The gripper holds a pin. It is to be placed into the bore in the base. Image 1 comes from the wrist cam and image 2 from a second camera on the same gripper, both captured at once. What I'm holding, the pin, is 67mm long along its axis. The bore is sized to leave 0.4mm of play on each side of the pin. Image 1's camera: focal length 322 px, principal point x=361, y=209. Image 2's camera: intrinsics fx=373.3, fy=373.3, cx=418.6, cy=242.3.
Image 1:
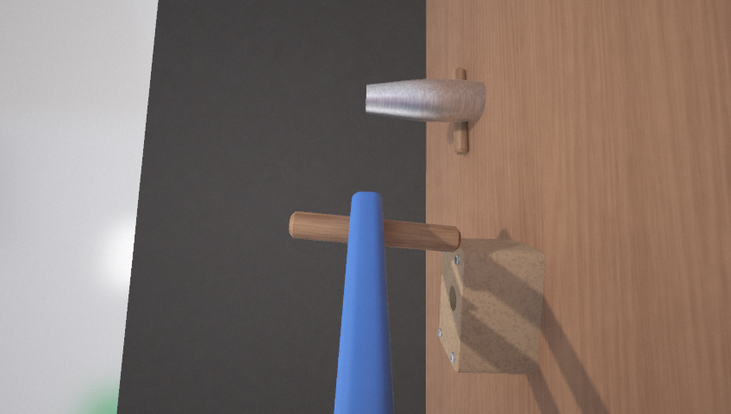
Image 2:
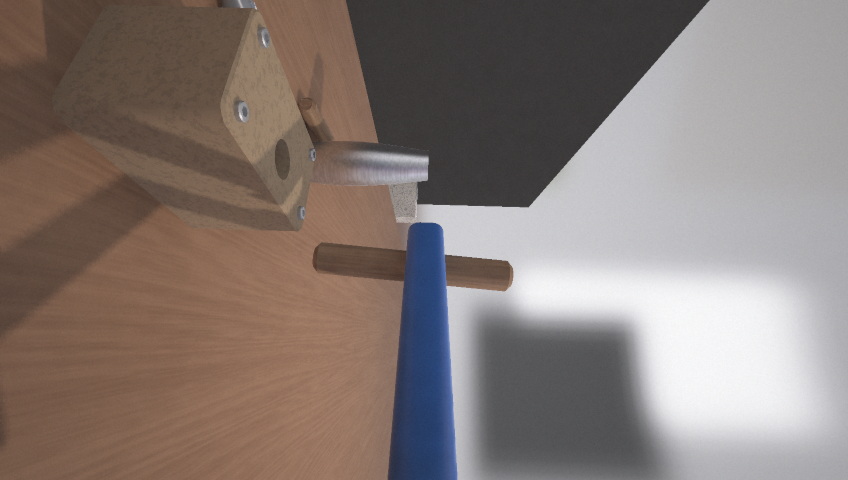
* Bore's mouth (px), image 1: x=452, y=298
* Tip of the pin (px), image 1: x=457, y=239
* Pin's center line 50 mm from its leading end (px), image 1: x=333, y=228
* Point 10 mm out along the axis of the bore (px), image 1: x=431, y=297
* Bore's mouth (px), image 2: x=282, y=159
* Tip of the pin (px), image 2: x=315, y=257
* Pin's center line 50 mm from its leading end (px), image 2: x=461, y=271
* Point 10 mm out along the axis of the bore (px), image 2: x=318, y=160
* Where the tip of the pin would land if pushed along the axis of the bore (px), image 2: x=303, y=256
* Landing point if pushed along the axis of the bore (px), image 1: x=468, y=239
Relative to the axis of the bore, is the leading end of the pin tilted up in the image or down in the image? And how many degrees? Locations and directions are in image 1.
Down, 3.6°
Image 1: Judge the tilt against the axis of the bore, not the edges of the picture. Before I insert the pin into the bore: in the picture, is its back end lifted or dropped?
Lifted
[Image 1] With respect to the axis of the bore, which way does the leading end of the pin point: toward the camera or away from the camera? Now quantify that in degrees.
Away, 3.6°
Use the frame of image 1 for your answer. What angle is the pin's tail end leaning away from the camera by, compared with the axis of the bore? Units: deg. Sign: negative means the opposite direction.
-3.6
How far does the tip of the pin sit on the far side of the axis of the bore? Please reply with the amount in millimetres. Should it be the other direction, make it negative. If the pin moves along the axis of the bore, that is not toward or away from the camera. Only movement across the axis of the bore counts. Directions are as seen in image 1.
-25
